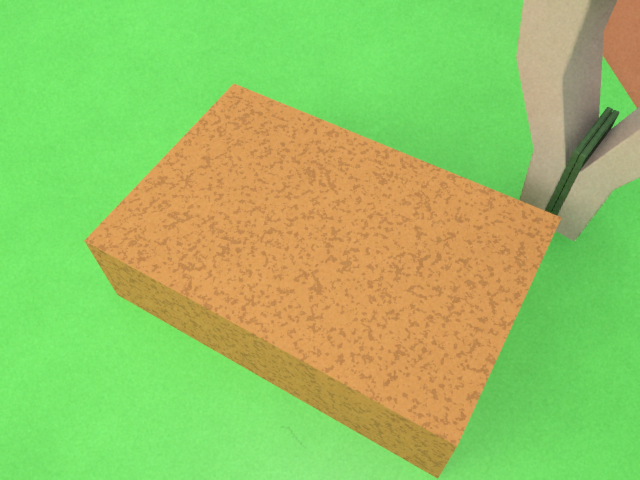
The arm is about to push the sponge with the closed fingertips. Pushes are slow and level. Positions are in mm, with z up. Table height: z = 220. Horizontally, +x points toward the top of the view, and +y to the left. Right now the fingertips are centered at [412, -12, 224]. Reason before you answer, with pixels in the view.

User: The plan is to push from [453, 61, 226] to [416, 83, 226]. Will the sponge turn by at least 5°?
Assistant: Center of mass: [324, 258]
Path: [337, 112] to [273, 193]
Looking along the push, its line passes 31 mm right of the center of mass.
Pushing on the right turns it counterclockwise.
Answer: Yes
